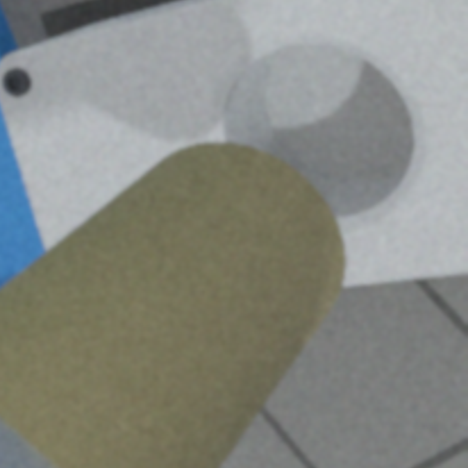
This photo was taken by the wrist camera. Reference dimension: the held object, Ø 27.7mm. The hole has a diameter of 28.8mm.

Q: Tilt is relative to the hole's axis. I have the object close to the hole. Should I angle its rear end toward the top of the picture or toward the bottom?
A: Top
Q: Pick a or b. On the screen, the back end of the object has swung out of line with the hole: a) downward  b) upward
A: a
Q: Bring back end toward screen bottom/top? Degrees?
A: Toward screen top, 5°
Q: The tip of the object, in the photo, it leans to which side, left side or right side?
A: right
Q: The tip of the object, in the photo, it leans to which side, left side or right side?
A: right
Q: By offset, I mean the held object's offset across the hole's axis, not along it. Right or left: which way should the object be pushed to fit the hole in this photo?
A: It should be pushed to the left.
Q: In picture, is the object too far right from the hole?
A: Yes
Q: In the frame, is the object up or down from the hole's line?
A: It's down from the line in the frame.
